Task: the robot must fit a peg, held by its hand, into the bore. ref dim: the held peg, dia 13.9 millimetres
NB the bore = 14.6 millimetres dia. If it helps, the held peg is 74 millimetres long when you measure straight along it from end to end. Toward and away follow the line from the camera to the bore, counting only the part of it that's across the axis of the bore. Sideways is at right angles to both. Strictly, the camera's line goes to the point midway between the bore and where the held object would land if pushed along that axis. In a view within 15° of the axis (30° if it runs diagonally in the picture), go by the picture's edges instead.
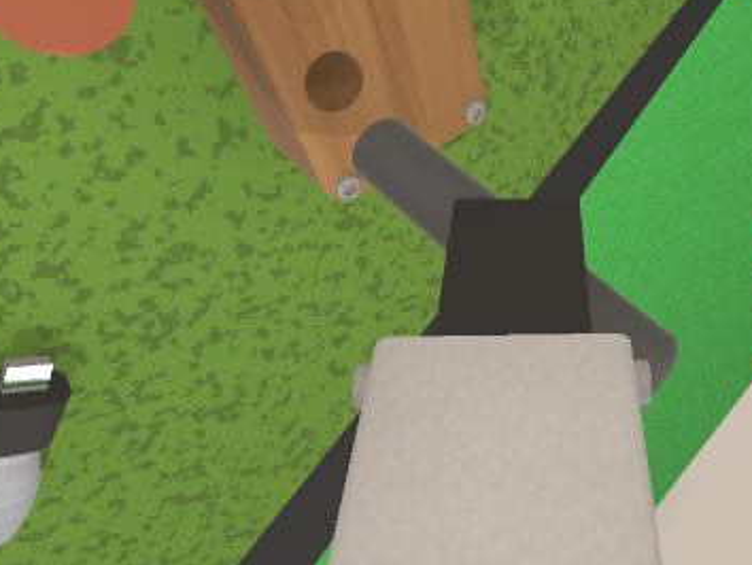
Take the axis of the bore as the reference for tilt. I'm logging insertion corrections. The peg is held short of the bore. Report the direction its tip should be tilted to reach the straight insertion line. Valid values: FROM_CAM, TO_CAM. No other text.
FROM_CAM
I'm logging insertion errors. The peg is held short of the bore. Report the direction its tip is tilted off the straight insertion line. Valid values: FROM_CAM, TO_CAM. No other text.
TO_CAM
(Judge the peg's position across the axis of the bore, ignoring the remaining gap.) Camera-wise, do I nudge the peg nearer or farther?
farther
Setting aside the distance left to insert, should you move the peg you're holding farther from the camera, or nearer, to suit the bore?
Farther
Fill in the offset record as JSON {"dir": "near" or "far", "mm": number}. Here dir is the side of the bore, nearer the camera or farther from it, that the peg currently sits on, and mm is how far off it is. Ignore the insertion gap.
{"dir": "near", "mm": 3.1}
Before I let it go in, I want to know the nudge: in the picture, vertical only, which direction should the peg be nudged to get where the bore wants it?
Up
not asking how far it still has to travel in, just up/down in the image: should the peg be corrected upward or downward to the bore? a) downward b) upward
b
